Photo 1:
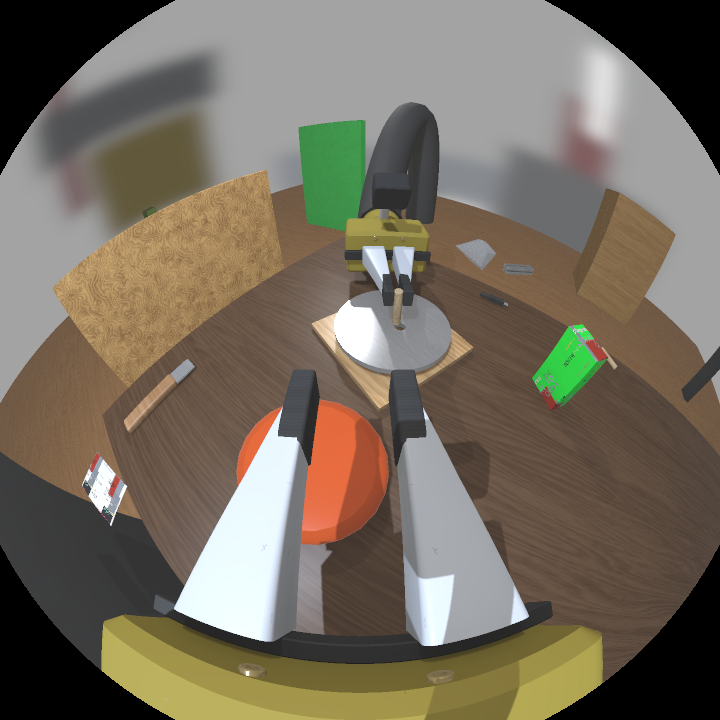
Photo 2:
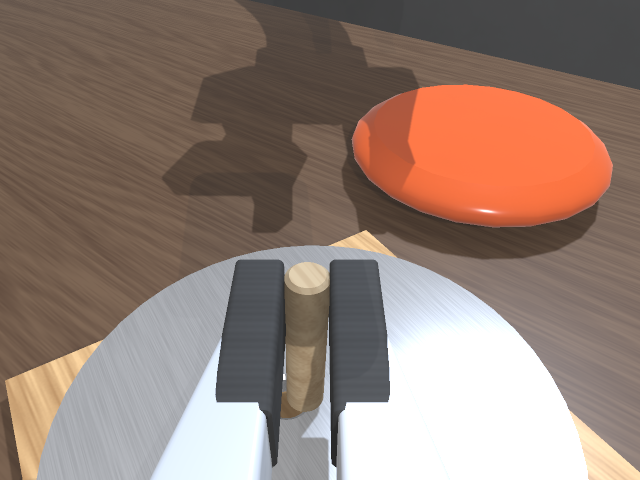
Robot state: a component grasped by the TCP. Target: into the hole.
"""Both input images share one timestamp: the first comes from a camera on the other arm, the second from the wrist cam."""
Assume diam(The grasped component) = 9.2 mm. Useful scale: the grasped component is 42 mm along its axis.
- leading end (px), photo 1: [396, 323]
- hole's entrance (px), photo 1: [400, 326]
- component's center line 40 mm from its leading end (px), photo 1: [398, 292]
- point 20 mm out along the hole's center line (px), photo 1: [402, 311]
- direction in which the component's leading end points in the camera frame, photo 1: [0.03, 0.64, 0.77]
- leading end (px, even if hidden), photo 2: [305, 397]
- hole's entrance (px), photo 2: [287, 395]
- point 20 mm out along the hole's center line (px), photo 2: [283, 346]
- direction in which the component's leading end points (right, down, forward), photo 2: [-0.03, 0.77, 0.64]
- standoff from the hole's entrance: 2.4 mm
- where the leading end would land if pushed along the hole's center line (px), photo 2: [305, 402]
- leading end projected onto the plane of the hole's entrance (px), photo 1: [395, 324]

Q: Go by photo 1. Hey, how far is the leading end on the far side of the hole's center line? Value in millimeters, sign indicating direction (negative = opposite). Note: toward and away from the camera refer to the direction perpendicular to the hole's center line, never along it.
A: 0.9

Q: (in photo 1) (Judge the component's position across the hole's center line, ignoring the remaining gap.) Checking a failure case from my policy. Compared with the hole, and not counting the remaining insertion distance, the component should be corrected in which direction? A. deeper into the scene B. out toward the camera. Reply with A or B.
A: B
